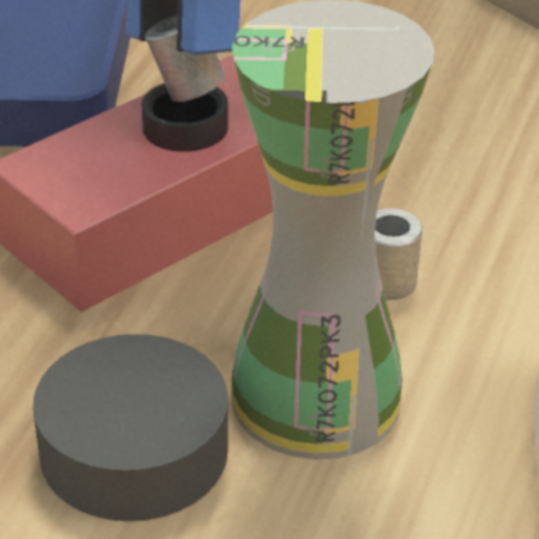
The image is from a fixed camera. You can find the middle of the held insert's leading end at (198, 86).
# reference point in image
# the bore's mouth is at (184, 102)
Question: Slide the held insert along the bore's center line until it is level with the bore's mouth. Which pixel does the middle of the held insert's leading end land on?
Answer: (198, 104)

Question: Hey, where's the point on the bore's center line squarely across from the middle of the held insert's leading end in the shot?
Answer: (184, 84)

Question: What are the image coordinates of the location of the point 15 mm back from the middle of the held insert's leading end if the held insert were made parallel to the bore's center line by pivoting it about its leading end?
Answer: (197, 36)

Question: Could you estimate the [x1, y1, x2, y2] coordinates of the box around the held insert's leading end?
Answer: [171, 71, 225, 101]

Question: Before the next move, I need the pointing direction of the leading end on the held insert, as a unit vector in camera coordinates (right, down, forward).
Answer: [0.39, 0.81, 0.43]

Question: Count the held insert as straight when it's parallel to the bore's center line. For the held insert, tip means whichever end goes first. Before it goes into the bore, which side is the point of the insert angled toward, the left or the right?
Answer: It's angled toward the right.

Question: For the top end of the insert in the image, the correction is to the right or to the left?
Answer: right

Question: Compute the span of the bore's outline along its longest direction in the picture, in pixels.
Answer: 66 px

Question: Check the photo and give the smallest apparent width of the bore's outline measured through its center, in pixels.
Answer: 35 px

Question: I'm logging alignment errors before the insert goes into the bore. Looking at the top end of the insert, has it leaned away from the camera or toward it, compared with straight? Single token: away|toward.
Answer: away

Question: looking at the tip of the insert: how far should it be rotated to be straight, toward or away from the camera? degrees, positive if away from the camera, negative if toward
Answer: +12.1°

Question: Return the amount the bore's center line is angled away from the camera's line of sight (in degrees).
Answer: 57.7 degrees
